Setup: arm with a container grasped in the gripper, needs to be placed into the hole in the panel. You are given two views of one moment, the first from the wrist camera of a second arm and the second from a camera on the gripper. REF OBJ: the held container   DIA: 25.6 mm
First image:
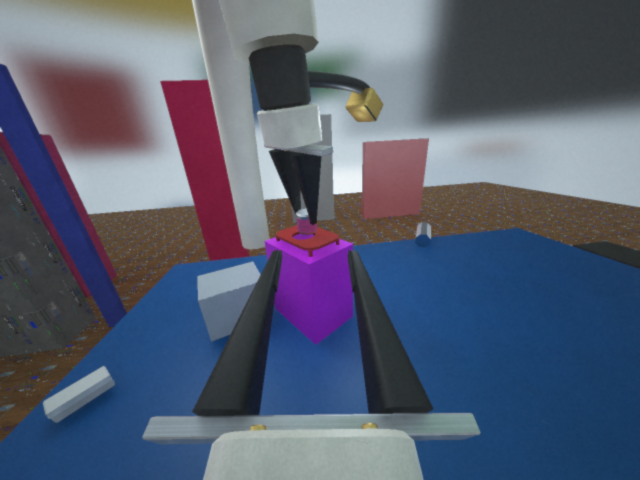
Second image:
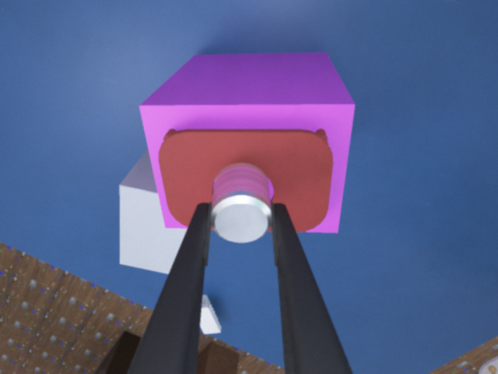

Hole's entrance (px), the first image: (303, 235)
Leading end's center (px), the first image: (307, 231)
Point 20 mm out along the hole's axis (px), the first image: (302, 220)
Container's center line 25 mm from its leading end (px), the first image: (306, 214)
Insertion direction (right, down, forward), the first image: [0.05, 0.92, 0.38]
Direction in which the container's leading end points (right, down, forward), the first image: [0.03, 0.87, 0.49]
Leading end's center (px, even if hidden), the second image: (241, 183)
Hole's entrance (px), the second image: (242, 192)
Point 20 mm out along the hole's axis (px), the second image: (238, 217)
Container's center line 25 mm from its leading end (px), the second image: (241, 218)
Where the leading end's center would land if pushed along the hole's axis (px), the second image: (242, 180)
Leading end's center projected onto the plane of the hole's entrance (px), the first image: (307, 233)
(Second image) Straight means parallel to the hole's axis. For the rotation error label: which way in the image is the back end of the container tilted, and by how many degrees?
Right, 6°
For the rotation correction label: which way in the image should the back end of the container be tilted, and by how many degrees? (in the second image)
Left, 6°
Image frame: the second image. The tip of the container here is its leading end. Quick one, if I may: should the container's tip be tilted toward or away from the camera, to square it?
Away
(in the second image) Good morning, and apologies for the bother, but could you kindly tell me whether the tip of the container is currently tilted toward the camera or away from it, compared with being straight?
Toward
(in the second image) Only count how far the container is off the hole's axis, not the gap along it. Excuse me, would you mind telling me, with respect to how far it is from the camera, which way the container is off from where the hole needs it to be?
Too near the camera
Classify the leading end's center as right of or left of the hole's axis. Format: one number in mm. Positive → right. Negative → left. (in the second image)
-1.3
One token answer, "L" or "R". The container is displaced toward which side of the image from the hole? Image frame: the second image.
L
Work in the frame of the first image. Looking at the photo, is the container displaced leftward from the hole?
No
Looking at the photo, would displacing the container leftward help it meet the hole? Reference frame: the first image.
Yes
